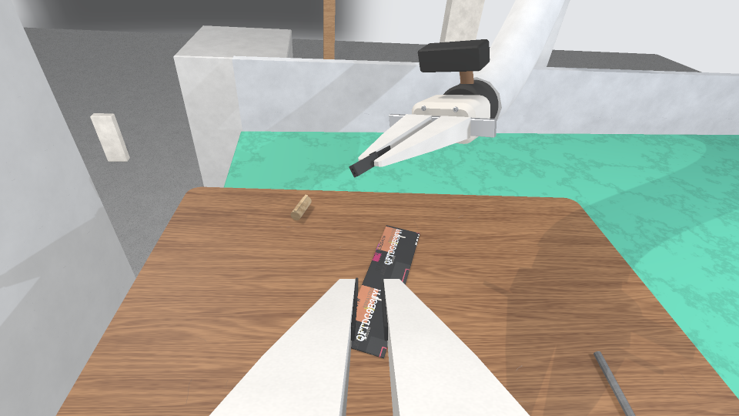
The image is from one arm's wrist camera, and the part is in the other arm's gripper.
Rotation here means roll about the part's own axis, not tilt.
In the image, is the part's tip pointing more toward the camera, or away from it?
toward
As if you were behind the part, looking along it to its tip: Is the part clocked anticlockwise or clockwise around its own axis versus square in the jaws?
clockwise
